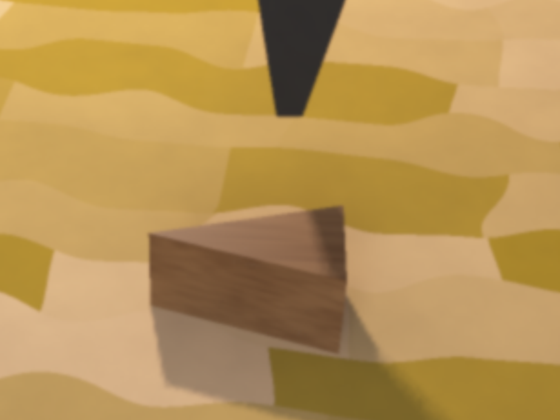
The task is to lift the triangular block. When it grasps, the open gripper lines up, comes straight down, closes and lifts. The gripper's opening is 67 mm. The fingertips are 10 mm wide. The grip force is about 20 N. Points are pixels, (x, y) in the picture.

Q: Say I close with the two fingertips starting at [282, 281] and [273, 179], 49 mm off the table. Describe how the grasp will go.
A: The fingers miss it, and close on air.
